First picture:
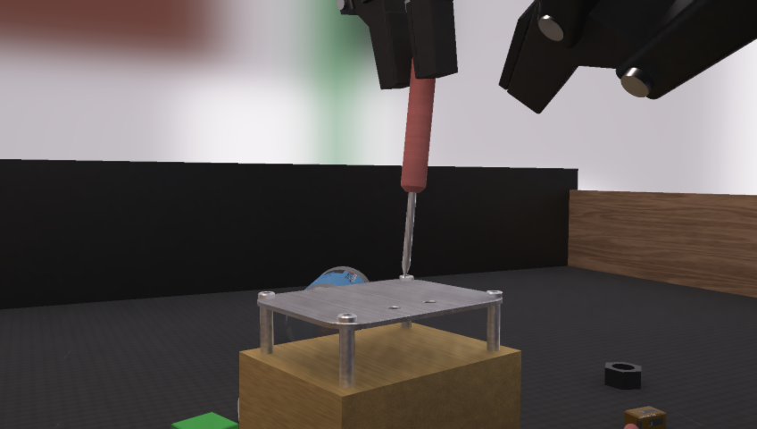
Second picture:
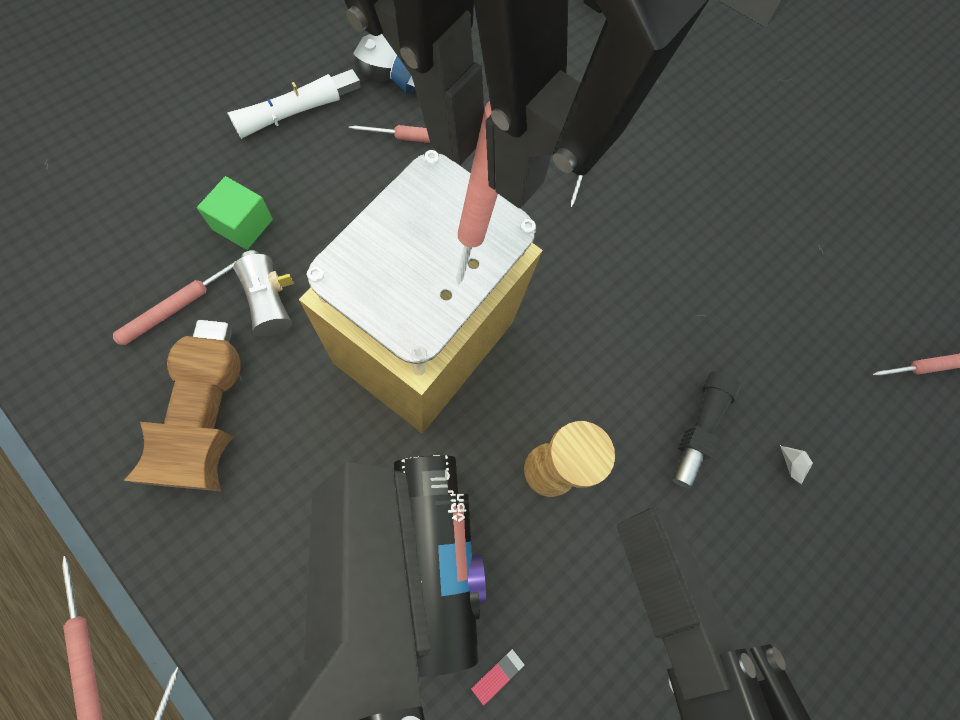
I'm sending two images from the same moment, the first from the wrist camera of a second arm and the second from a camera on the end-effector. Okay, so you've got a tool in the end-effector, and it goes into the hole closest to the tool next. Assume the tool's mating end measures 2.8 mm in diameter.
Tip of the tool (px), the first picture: [404, 277]
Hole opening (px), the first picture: [393, 307]
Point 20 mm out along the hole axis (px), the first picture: [394, 251]
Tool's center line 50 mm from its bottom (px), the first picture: [417, 134]
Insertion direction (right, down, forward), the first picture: [-0.01, 1.00, 0.06]
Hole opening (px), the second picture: [446, 294]
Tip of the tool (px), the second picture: [458, 284]
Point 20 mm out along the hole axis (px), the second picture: [448, 271]
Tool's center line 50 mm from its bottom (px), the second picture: [480, 199]
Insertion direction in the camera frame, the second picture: [-0.10, 0.30, 0.95]
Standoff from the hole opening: 1.08 cm
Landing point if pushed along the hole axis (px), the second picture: [456, 296]
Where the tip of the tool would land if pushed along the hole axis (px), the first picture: [404, 308]

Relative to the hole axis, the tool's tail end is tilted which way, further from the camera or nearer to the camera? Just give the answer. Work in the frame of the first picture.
Further

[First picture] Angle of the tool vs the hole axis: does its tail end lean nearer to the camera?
No

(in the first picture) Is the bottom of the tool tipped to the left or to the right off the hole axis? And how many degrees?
Left, 5°

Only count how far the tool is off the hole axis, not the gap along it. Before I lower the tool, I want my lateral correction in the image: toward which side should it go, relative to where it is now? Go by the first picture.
The left.

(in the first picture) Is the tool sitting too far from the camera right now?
No

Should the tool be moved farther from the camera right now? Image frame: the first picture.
Yes
